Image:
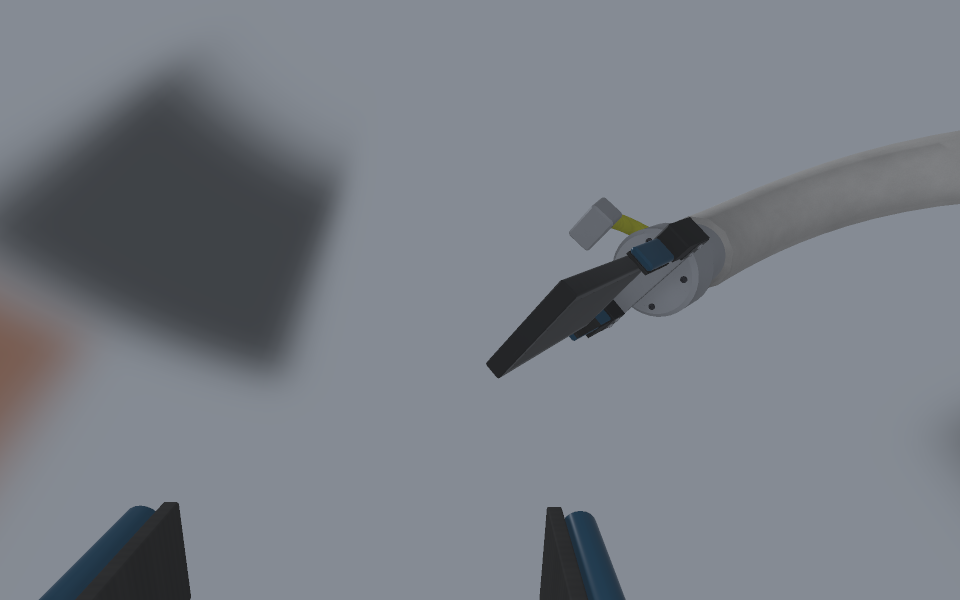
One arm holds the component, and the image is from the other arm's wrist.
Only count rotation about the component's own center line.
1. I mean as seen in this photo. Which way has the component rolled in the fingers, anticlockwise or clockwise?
Anticlockwise
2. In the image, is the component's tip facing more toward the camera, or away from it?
Toward
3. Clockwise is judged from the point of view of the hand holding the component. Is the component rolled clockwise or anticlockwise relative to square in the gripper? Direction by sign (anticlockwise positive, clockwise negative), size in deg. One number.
-2
